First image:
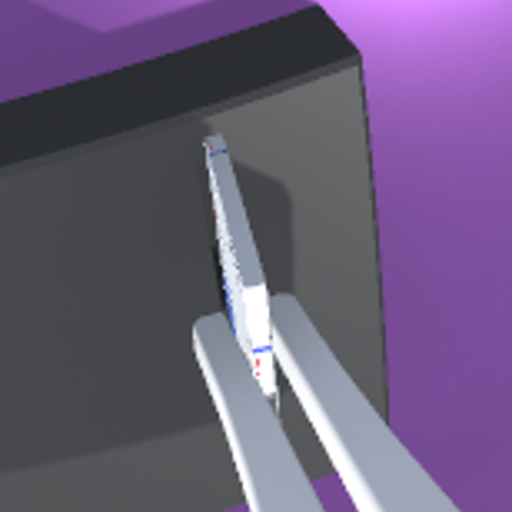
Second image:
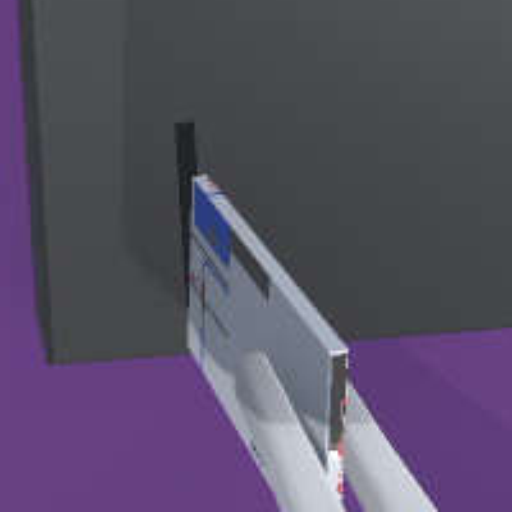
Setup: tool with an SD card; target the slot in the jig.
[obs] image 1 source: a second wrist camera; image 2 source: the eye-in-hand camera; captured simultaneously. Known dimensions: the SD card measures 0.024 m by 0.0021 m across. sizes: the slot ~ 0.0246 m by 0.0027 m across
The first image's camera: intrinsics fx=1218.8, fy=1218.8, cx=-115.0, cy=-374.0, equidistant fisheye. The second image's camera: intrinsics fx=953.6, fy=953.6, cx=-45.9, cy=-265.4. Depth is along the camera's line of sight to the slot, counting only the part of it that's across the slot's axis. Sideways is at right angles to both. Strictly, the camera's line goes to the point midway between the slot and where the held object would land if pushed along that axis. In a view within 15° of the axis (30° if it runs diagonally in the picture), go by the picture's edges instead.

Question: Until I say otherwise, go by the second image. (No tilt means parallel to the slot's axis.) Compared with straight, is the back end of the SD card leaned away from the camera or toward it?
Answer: Away from the camera
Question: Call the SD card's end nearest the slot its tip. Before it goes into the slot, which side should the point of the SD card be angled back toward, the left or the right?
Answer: It should be angled back toward the right.
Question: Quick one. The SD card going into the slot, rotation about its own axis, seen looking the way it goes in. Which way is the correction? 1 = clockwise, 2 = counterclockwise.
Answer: 2
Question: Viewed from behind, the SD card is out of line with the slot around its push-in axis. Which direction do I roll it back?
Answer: Counterclockwise
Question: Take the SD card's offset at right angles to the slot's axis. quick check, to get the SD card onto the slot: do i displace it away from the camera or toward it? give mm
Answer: toward the camera, 4 mm
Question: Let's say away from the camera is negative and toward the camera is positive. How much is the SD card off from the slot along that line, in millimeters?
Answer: -4 mm
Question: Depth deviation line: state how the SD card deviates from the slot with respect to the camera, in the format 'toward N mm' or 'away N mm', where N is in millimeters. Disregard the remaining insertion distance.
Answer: away 4 mm
